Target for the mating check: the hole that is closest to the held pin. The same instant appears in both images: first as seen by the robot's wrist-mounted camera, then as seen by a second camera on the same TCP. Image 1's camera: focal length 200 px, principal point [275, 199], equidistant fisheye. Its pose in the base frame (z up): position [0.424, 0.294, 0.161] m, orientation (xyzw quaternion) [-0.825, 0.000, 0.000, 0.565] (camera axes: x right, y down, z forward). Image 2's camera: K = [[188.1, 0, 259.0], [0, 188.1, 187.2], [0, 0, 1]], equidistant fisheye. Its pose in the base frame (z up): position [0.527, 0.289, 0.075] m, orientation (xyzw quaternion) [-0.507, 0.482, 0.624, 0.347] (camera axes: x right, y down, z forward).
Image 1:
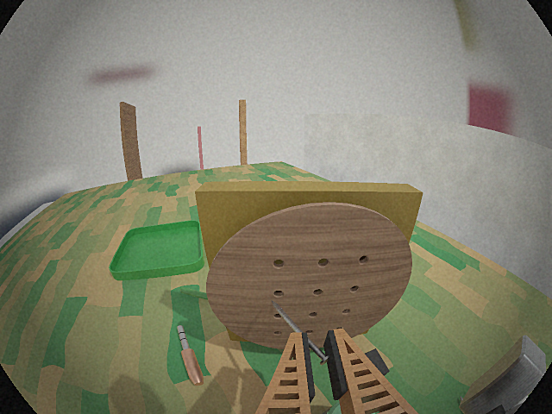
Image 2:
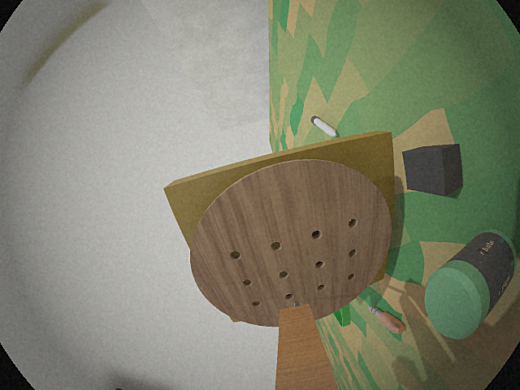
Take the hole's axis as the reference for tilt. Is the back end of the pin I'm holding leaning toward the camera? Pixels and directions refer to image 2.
Yes.
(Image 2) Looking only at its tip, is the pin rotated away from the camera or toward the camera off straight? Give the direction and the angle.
Away from the camera, 32.2°
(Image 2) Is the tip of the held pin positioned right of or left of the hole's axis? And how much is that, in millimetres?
3.4 mm right
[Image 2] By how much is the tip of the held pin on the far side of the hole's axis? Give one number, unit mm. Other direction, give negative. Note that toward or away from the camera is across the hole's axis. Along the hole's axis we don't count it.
3.8
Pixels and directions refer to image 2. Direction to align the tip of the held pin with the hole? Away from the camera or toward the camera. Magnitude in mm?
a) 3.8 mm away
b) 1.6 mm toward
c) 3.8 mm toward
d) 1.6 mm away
c
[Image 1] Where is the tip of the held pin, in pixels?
[271, 300]
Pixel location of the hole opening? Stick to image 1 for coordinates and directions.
[278, 294]
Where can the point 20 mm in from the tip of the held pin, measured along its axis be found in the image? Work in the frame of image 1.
[292, 325]
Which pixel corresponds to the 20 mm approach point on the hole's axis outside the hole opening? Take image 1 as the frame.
[278, 324]
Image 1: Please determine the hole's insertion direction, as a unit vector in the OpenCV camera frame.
[0.00, -0.36, 0.93]
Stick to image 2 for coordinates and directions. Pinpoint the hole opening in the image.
[289, 296]
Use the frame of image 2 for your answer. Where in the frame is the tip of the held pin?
[295, 301]
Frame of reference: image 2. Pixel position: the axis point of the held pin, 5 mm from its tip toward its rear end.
[296, 303]
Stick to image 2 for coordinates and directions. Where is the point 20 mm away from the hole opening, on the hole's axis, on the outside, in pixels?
[295, 321]
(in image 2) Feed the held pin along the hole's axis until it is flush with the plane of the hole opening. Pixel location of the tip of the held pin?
[295, 298]
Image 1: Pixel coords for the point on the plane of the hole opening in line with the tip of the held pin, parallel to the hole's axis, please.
[271, 298]
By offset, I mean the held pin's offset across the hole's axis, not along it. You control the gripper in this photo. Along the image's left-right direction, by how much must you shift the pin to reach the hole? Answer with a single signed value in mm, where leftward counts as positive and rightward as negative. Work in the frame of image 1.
-3.7 mm
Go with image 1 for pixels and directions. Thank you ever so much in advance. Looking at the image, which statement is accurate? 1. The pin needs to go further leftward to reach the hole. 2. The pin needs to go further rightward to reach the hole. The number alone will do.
2
